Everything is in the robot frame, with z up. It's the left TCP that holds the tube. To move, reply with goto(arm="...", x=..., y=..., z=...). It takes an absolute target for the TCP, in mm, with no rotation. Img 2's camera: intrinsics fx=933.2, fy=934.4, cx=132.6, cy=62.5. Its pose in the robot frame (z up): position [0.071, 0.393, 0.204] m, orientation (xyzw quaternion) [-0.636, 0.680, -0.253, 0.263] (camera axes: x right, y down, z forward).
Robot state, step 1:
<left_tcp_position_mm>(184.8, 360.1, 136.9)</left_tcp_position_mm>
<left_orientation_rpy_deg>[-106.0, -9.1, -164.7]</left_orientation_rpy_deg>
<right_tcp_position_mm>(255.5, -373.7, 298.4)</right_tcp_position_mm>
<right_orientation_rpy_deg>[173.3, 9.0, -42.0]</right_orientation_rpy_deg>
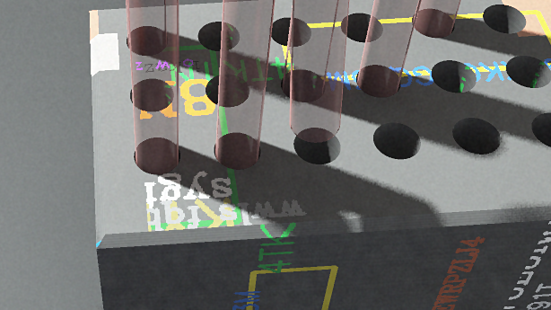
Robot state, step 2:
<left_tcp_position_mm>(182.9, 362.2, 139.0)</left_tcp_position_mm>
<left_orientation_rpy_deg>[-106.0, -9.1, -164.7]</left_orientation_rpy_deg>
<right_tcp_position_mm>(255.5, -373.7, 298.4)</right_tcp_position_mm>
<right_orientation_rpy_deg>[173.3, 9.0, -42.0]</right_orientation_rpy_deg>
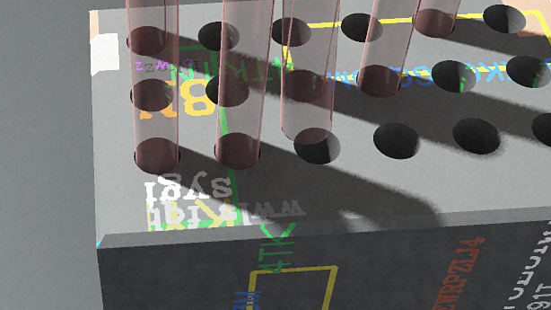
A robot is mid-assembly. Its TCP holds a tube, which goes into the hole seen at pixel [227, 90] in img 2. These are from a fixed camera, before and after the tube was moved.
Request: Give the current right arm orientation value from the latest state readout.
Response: [173.3, 9.0, -42.0]

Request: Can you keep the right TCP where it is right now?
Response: goto(arm="right", x=255.5, y=-373.7, z=298.4)

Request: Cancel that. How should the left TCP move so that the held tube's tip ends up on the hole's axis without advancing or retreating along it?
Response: goto(arm="left", x=215.1, y=371.1, z=139.0)
